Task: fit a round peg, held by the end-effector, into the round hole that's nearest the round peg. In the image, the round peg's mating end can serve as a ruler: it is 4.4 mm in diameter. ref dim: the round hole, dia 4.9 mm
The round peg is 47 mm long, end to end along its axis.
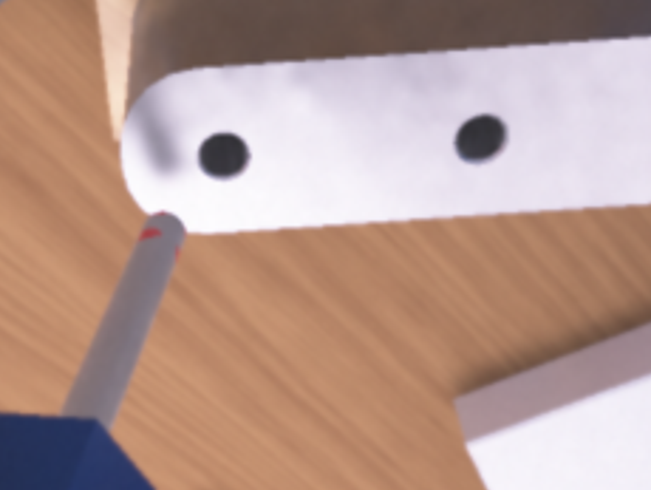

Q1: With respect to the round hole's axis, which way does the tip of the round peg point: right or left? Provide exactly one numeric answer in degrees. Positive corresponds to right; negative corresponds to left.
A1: 12
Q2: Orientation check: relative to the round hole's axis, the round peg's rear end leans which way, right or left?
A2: left
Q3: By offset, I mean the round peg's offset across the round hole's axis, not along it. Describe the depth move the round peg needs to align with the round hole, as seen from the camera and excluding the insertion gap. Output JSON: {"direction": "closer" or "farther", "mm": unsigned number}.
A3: {"direction": "closer", "mm": 3.9}
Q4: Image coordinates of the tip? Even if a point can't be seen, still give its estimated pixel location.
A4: (165, 229)
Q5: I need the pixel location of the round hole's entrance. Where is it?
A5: (223, 157)
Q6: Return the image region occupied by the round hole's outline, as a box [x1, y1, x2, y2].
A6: [199, 134, 247, 178]
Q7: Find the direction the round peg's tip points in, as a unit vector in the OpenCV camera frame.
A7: [0.19, -0.64, 0.74]
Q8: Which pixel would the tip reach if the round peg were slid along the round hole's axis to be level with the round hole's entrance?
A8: (166, 192)
